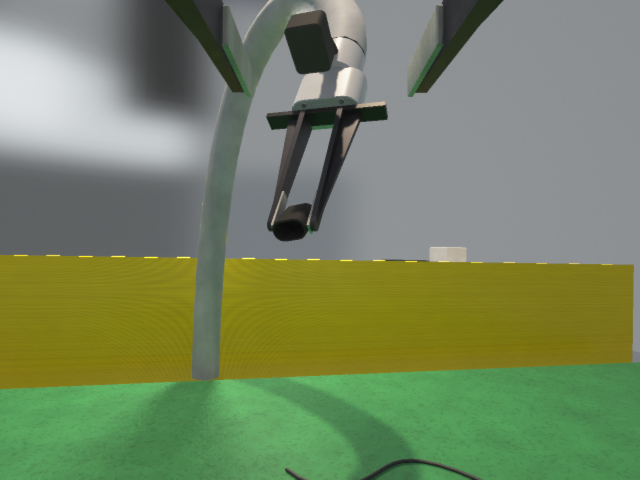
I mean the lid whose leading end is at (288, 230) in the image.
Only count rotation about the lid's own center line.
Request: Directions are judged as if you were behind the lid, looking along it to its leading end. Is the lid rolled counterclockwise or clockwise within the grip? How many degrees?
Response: clockwise, 9.8°

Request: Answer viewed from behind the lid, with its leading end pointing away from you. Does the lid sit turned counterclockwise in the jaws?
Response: no

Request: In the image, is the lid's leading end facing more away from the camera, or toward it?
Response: toward

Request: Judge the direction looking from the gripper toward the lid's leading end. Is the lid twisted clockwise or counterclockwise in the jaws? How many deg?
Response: clockwise, 9.8°

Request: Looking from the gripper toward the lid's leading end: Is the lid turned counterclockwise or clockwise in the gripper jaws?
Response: clockwise
